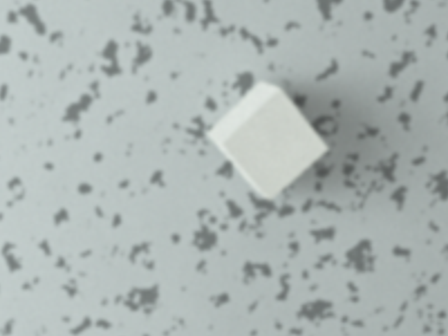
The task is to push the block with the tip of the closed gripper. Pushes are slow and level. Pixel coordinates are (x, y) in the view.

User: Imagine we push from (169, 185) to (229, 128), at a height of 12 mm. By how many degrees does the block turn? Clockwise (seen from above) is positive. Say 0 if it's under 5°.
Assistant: 39
